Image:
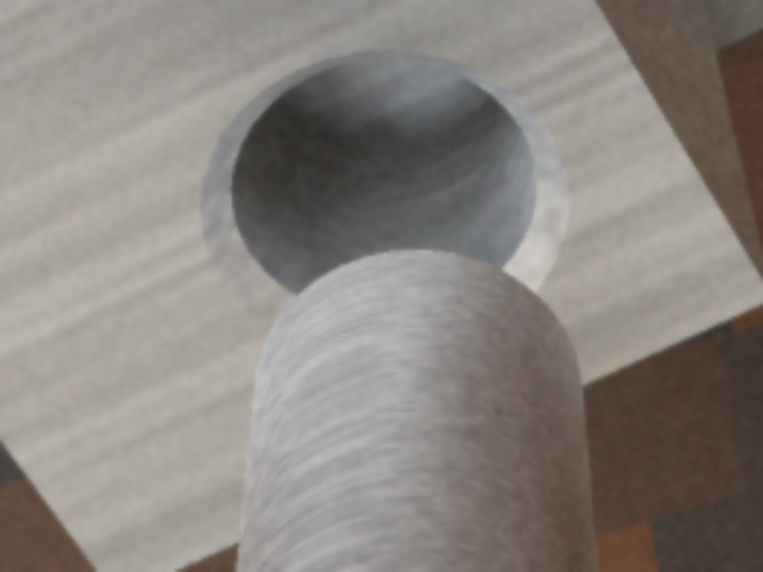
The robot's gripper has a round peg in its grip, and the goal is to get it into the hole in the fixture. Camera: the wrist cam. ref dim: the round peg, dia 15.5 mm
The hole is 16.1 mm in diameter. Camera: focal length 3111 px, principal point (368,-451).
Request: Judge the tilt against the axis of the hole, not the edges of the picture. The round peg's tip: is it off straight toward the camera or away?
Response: Away, by 5.9°.
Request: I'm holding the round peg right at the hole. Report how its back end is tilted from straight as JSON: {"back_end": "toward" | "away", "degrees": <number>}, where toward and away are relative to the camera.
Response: {"back_end": "toward", "degrees": 5.9}
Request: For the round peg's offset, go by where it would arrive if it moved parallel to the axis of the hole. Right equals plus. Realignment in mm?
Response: -1.1 mm
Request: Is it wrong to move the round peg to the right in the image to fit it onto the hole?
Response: Yes
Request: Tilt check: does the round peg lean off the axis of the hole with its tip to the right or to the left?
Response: Right
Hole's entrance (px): (385,208)
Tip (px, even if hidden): (418,387)
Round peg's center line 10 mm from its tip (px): (417,511)
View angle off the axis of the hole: 34.9°
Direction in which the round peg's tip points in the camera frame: [0.02, -0.29, 0.96]
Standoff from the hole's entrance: 15.1 mm
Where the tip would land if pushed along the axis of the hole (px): (406,201)
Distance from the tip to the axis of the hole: 1.2 mm
